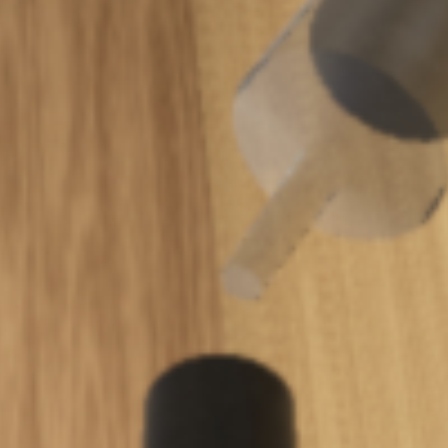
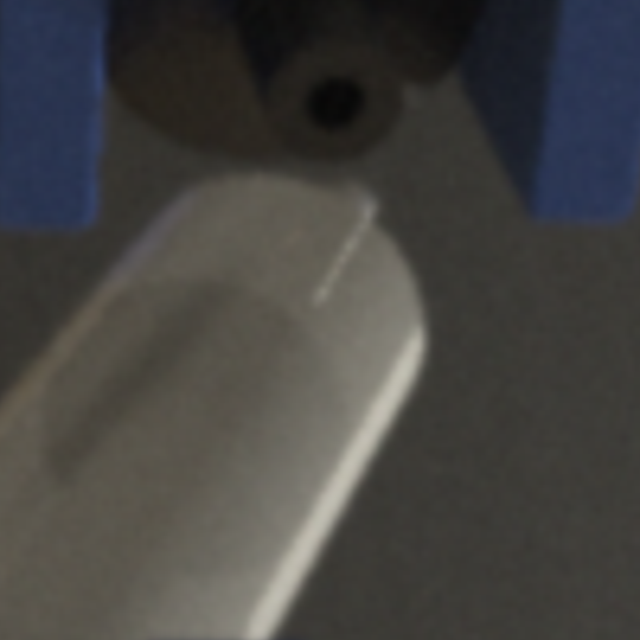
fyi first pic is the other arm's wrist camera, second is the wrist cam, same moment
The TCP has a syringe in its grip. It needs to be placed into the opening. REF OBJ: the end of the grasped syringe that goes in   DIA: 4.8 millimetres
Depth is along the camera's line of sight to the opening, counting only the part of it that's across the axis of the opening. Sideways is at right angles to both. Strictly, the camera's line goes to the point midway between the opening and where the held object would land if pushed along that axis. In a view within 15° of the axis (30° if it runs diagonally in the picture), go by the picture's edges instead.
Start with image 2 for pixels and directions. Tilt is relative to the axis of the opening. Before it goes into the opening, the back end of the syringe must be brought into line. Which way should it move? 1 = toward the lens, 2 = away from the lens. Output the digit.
2
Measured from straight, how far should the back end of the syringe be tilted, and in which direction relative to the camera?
14.8°, away from the camera
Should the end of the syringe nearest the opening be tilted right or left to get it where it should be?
left
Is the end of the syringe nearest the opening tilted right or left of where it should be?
right
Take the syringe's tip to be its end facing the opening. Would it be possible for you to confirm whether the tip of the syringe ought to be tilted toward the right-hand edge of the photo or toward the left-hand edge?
It ought to be tilted toward the left-hand edge.
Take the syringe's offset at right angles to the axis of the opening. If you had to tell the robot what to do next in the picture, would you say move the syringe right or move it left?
I'd say move it right.
